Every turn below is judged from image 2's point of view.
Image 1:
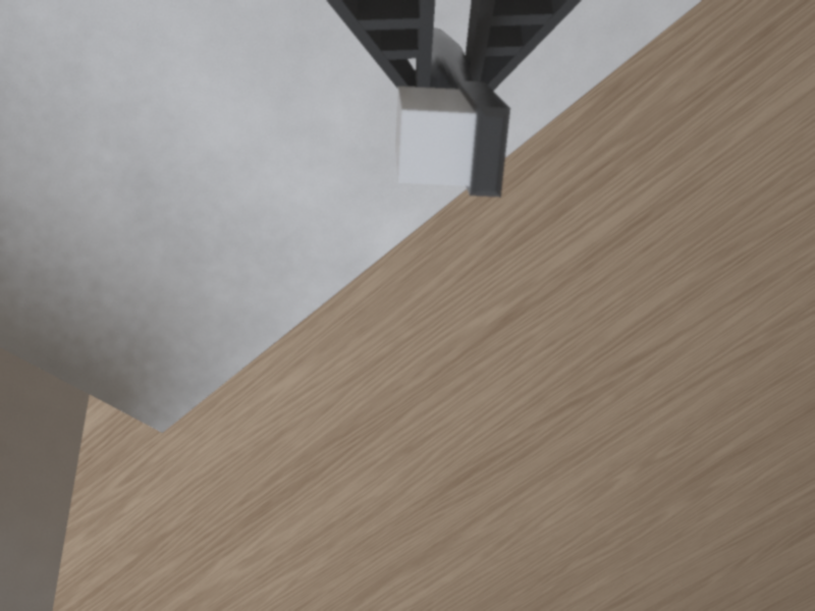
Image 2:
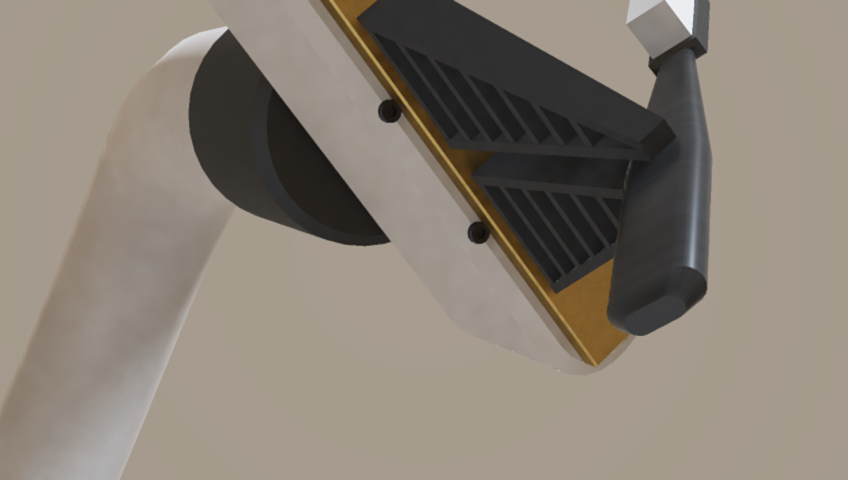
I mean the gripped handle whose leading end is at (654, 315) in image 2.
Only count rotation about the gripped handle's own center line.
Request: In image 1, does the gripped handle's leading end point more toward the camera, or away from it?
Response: away
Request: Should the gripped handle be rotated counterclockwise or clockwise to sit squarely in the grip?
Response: clockwise
